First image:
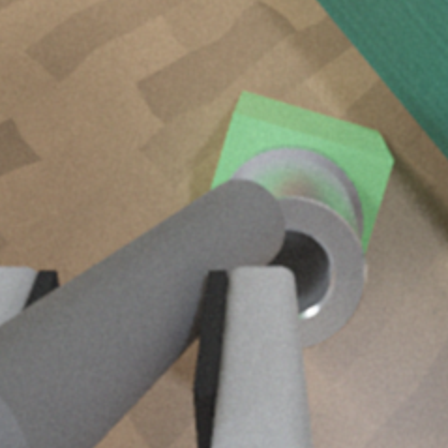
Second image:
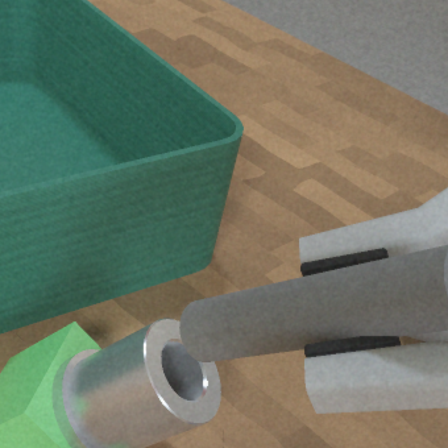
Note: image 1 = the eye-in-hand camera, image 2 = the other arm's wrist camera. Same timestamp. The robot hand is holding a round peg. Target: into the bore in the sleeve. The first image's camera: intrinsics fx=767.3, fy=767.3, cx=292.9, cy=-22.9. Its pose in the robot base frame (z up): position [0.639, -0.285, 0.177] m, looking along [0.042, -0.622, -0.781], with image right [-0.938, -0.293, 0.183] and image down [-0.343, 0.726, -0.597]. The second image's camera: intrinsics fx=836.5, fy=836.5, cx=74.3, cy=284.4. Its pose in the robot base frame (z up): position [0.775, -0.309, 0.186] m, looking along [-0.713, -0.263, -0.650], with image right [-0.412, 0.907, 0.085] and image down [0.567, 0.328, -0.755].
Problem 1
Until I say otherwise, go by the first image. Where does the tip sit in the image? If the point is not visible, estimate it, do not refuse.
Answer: [246, 220]
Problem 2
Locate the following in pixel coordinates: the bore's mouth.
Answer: [288, 274]
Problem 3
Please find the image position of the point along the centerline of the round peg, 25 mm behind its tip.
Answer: [175, 279]
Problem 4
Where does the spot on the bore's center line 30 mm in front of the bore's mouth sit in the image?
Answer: [287, 359]
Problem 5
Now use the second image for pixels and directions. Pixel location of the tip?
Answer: [197, 332]
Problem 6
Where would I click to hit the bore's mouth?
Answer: [184, 370]
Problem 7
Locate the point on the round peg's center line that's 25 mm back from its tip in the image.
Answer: [284, 316]
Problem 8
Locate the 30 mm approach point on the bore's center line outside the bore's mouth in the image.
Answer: [283, 325]
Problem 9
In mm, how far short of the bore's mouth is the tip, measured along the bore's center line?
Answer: 18.9 mm
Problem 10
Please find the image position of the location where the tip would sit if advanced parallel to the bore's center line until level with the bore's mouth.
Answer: [136, 361]
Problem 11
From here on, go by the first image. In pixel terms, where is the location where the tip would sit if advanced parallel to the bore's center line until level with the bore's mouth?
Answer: [253, 185]
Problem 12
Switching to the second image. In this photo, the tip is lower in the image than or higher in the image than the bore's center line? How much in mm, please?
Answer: 6.7 mm higher
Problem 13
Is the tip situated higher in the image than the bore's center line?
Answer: yes
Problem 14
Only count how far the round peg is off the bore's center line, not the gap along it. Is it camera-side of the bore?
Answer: Yes.
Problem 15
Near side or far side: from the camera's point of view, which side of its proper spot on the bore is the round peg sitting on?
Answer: Near side
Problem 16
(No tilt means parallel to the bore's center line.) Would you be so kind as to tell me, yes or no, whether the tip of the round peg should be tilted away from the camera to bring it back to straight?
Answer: No
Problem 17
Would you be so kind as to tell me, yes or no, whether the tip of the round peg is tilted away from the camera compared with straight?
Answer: Yes
